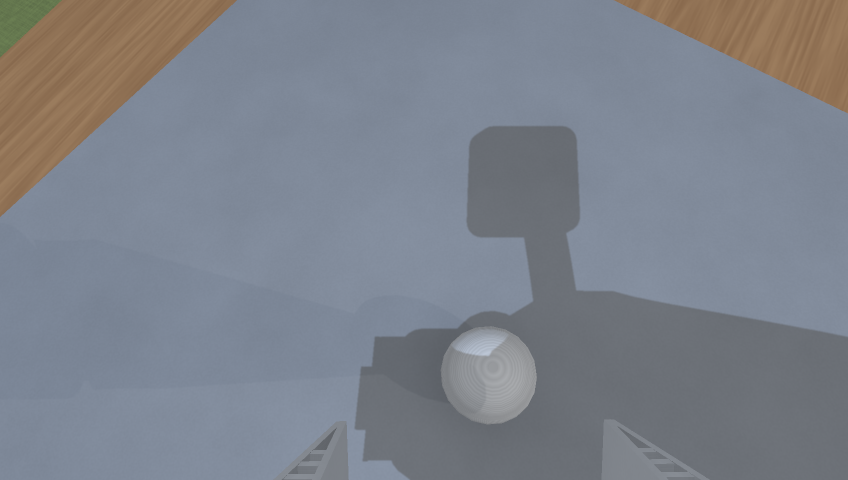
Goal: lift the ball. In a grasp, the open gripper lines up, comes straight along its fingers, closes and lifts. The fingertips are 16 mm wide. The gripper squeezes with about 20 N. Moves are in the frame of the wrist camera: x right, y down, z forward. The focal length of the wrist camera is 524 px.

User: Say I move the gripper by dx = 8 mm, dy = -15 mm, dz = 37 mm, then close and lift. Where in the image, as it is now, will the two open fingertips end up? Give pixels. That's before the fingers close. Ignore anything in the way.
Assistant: (390, 357) and (587, 355)

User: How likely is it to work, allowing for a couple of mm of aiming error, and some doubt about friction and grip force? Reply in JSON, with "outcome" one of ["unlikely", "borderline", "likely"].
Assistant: {"outcome": "likely"}
